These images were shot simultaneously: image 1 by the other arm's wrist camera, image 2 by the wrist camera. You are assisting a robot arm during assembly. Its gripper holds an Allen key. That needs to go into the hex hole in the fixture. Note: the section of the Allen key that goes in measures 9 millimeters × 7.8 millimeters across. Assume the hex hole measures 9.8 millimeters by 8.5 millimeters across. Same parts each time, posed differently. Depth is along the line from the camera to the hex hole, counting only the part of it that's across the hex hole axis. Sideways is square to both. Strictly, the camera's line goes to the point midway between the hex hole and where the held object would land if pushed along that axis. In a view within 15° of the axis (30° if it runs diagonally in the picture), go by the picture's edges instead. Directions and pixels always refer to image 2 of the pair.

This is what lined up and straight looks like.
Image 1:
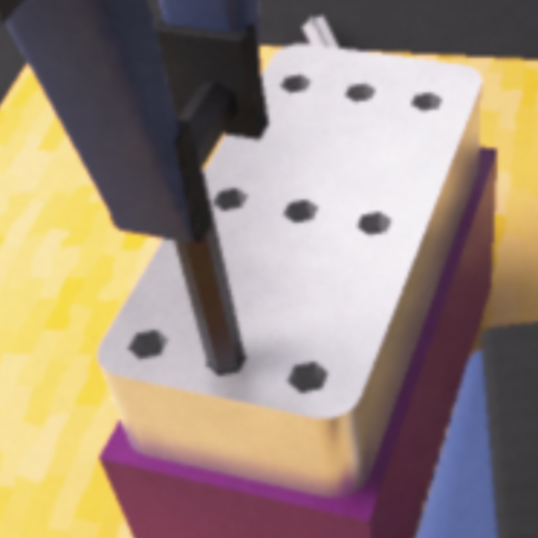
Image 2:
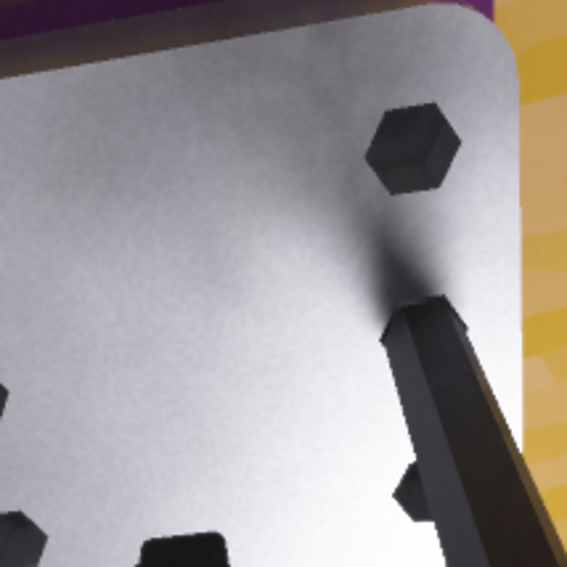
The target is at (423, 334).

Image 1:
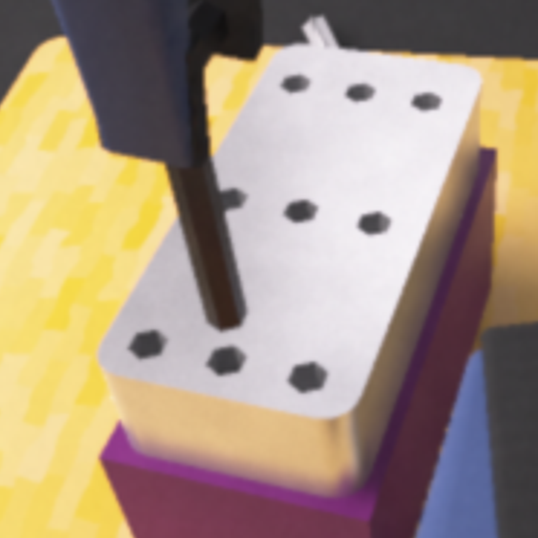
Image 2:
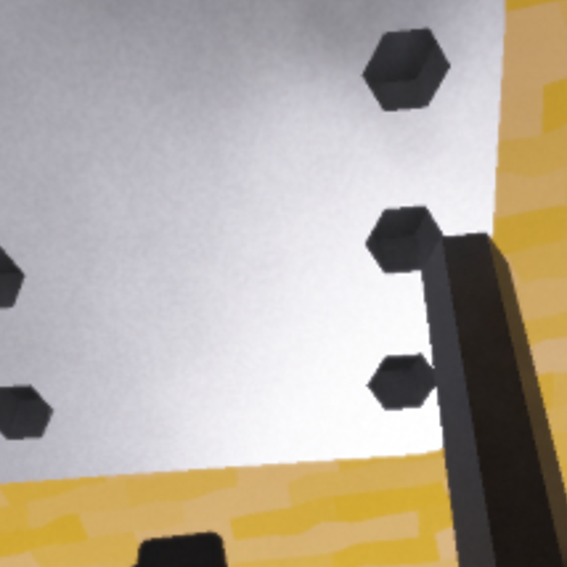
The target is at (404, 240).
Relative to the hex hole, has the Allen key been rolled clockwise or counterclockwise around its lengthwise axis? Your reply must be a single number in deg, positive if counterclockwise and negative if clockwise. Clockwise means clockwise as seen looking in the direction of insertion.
3

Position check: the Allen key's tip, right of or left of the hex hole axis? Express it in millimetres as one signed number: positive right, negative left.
5.2

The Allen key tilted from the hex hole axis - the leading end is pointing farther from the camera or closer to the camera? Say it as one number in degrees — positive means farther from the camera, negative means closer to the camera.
-2

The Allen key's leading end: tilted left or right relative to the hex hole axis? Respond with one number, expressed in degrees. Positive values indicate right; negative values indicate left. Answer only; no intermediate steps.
5

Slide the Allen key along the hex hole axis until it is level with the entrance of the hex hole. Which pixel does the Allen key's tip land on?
(437, 196)

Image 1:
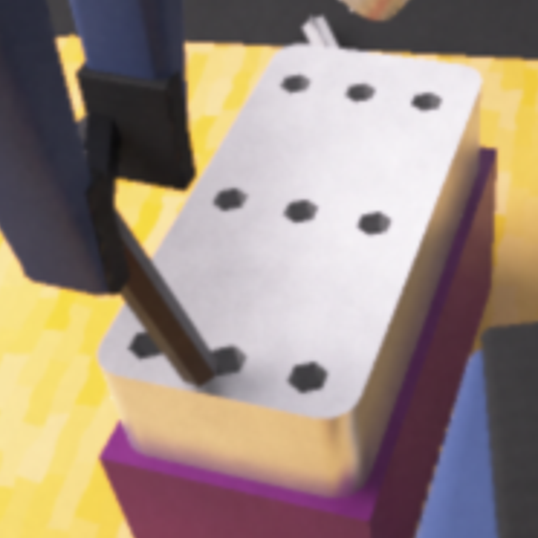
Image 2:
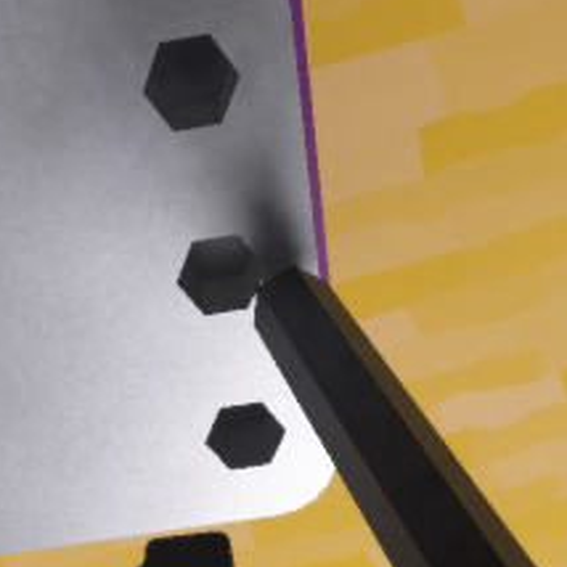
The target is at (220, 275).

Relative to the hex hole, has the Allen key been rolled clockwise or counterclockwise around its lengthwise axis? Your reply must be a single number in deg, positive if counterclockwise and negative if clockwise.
19

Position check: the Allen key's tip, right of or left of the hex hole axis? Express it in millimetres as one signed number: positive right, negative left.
6.7

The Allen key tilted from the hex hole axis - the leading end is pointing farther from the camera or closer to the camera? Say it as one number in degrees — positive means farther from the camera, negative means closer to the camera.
-7

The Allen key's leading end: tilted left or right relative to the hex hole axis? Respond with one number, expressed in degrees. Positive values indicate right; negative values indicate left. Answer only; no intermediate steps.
-11

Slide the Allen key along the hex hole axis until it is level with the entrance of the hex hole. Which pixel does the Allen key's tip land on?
(286, 291)

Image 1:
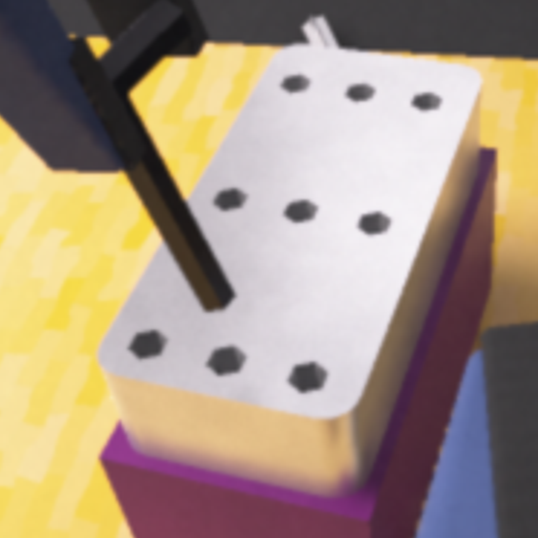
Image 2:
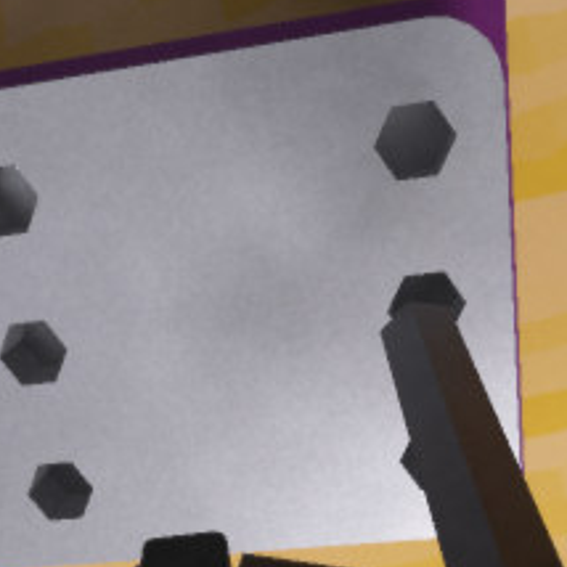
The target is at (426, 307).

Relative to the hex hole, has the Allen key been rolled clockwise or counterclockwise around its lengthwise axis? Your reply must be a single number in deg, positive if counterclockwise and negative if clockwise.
-18

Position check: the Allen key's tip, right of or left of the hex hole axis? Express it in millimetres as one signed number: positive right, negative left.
-1.6

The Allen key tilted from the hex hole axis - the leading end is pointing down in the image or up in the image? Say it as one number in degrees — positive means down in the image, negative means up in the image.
-9

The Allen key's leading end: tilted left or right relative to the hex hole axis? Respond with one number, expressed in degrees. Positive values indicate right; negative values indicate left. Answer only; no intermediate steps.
-6

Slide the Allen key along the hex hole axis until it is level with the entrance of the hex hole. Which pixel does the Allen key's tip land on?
(414, 302)
